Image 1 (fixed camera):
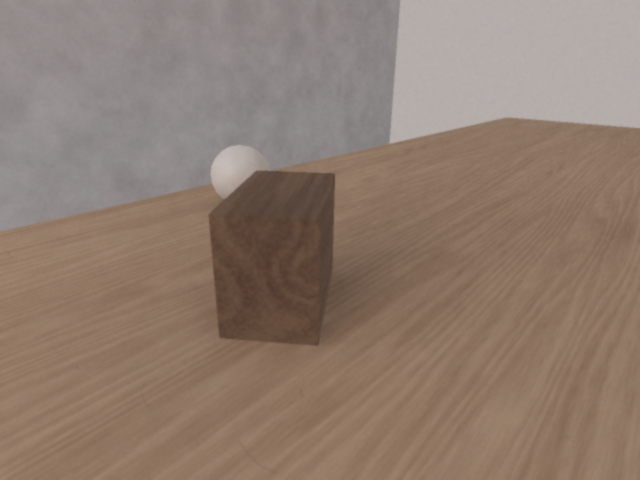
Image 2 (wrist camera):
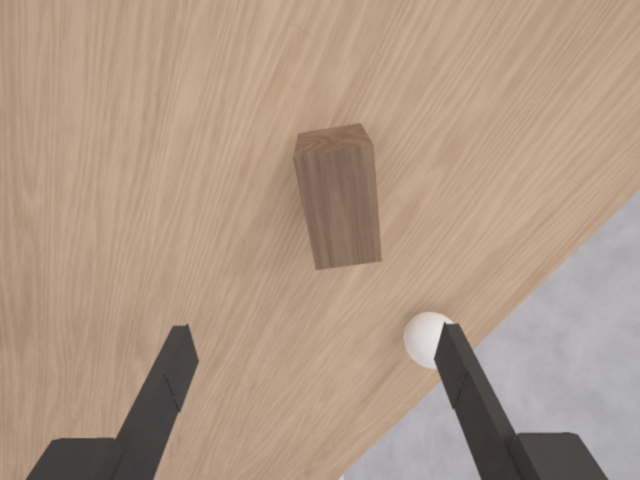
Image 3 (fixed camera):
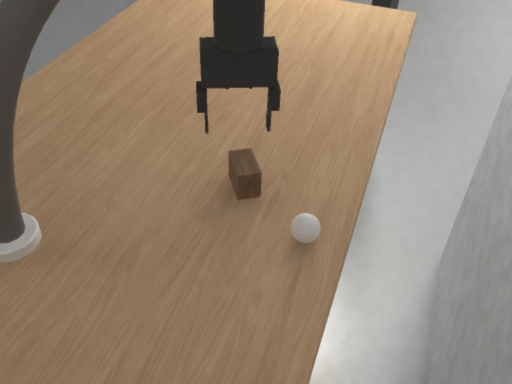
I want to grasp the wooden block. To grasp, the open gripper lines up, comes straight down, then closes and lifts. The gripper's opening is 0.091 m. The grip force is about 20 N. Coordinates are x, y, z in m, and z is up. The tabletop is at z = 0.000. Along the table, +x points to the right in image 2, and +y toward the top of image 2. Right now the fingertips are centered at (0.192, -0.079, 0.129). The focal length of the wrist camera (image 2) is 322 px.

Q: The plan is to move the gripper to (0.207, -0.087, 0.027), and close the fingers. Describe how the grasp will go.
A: It's held firmly, and lifts cleanly.

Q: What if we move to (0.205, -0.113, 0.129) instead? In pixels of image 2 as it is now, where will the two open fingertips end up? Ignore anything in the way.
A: (242, 398) and (455, 395)

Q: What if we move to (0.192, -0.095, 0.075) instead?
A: (232, 284) and (400, 283)

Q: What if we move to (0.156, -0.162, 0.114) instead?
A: (168, 428) and (335, 426)

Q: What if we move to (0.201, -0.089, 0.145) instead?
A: (212, 401) and (475, 398)
